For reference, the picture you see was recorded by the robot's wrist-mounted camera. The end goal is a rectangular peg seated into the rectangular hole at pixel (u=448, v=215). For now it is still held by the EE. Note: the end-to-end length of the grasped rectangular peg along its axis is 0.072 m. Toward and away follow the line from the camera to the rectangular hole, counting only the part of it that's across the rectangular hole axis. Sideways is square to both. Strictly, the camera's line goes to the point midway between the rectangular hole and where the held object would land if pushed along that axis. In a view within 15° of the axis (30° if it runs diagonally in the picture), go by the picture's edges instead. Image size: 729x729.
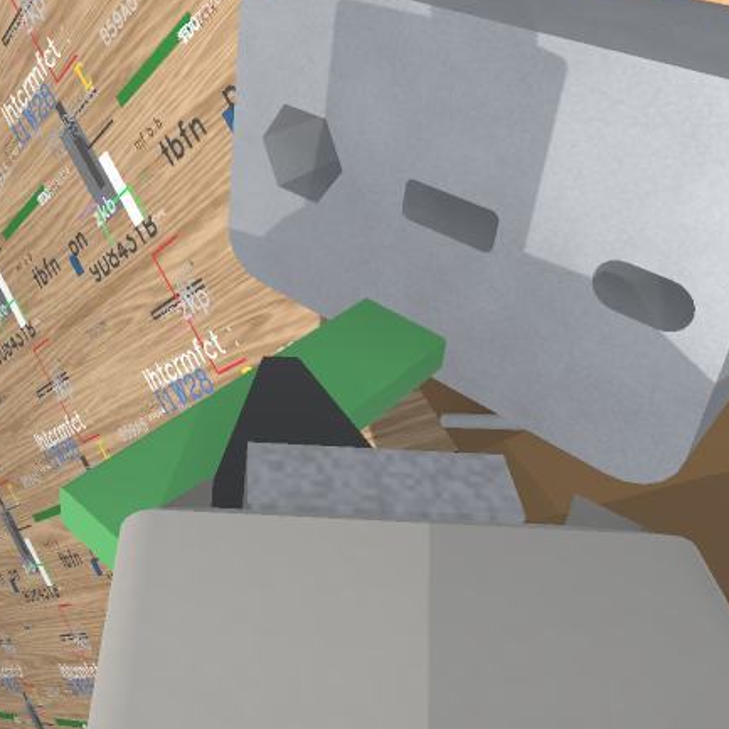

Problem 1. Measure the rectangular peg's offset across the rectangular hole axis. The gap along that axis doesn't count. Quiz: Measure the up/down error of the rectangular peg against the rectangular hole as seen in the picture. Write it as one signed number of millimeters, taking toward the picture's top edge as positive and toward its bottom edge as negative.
-13.8 mm

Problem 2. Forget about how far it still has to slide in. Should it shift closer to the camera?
Yes
